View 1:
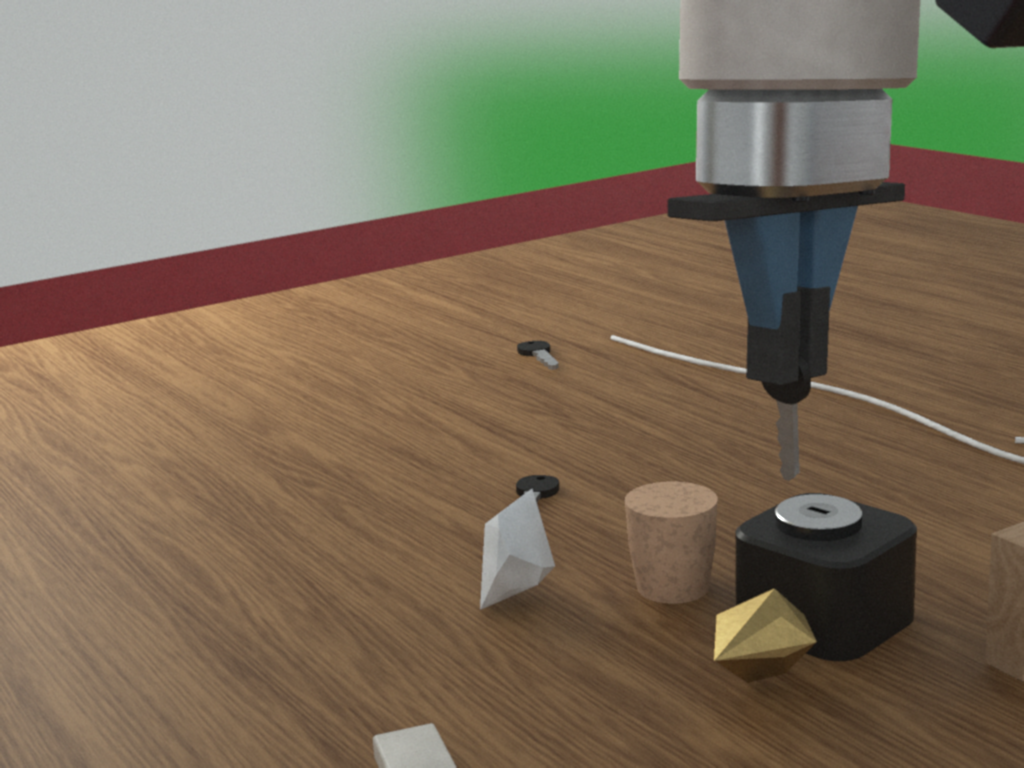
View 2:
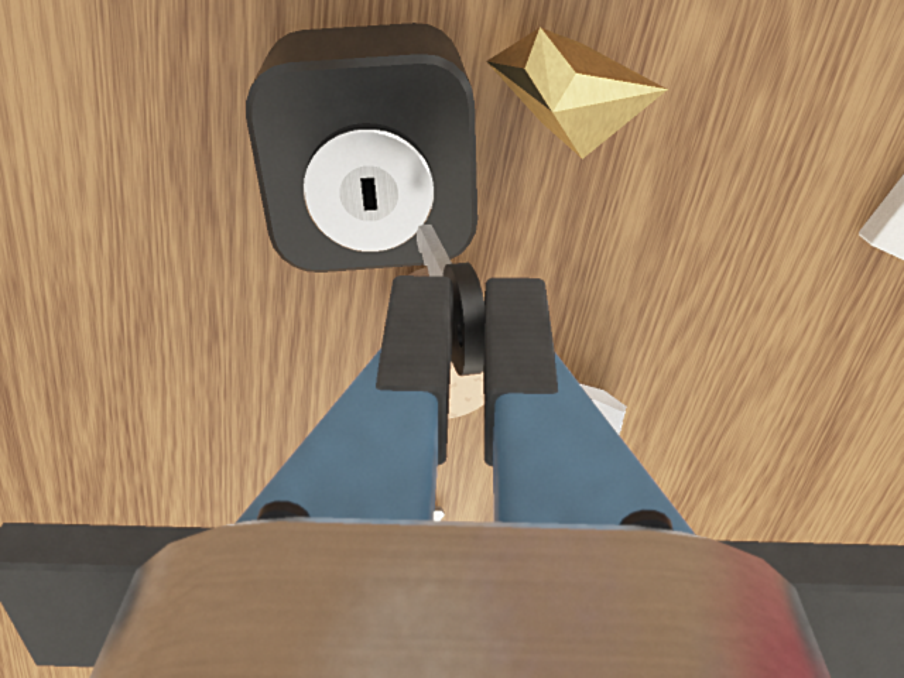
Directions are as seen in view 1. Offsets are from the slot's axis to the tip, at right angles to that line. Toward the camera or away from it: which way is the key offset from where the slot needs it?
Toward
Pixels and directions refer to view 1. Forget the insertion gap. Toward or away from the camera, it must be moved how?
Away from the camera
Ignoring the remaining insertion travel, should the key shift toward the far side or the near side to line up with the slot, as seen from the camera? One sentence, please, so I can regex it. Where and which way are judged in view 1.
It should shift toward the far side.
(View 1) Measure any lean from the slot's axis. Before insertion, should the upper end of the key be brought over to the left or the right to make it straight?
right
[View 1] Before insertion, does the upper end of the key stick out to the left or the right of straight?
left
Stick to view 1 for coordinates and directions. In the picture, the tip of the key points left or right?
right
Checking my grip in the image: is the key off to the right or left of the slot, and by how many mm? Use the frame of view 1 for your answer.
Left, 10.1 mm
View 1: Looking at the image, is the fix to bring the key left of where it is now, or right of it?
The fix is to bring it right.
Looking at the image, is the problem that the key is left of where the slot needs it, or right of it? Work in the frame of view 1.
It's left of it.
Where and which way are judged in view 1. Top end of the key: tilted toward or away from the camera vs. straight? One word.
toward
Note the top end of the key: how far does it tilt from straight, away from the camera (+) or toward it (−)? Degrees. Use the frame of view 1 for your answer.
-8°
